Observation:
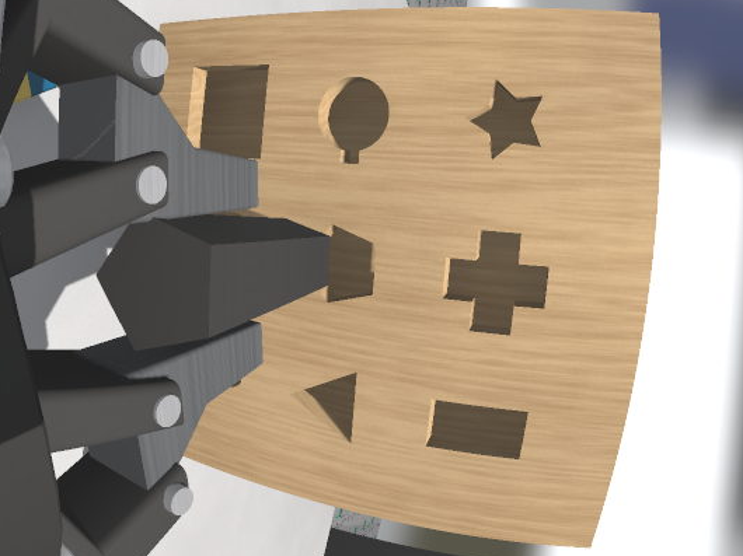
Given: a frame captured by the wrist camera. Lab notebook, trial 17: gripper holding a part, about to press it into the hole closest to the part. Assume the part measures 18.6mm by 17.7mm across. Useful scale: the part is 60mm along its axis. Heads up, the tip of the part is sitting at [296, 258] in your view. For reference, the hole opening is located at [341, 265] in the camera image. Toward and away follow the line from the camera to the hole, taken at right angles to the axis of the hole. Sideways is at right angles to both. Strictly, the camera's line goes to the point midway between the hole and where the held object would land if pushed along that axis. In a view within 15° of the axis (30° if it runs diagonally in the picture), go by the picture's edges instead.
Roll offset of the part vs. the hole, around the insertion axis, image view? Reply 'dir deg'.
ccw 3

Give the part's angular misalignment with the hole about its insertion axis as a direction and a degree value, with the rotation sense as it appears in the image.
anticlockwise 3 deg

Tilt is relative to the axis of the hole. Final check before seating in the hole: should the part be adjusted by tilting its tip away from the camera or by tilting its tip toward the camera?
It should be adjusted by tilting its tip 9° toward the camera.

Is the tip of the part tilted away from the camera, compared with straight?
Yes

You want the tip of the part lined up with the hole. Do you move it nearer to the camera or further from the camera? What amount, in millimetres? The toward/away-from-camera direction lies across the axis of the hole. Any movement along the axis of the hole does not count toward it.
7.2 mm nearer

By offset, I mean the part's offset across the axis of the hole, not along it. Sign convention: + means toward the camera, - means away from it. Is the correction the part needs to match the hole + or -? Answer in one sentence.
The correction is +.

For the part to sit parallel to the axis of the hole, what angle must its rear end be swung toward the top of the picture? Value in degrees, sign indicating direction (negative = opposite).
-1

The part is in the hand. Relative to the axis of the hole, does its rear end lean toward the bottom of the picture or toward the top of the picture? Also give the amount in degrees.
1° up

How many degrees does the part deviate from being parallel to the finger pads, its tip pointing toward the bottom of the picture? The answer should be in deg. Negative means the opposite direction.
8

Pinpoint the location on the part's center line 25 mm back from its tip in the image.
[256, 266]

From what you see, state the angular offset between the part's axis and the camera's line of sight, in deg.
18

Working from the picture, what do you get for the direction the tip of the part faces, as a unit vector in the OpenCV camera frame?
[0.19, 0.13, 0.97]

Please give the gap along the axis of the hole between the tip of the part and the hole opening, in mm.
7.7

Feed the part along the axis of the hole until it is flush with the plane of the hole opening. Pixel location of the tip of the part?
[309, 254]
